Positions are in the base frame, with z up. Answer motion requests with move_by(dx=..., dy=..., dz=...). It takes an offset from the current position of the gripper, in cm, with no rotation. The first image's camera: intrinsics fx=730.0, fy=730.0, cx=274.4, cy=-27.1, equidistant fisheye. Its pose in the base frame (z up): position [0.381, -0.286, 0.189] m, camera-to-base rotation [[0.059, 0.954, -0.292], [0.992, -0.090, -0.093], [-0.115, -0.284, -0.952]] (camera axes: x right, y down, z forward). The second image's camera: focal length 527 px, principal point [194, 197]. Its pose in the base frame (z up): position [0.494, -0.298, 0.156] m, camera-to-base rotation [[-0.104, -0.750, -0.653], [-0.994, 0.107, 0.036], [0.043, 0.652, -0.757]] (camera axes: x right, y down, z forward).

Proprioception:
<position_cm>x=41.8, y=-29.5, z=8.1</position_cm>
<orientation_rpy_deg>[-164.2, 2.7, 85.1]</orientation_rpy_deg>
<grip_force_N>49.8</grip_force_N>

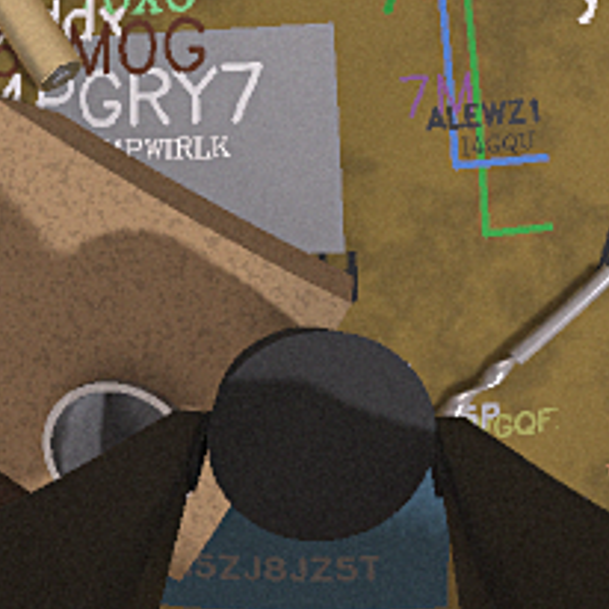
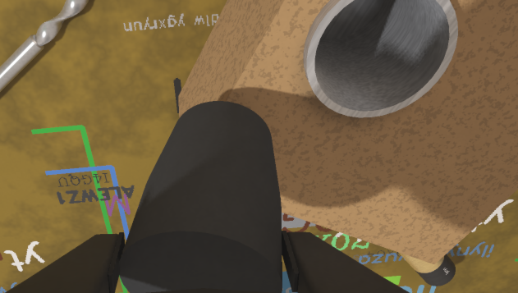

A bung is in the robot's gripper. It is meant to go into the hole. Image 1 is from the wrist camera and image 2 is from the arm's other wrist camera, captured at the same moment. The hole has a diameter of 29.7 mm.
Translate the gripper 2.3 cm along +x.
move_by(dx=2.3, dy=0.0, dz=0.0)

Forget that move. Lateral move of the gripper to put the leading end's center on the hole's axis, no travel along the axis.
move_by(dx=1.6, dy=-3.7, dz=0.0)

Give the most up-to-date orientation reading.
[-164.2, 2.7, 85.1]
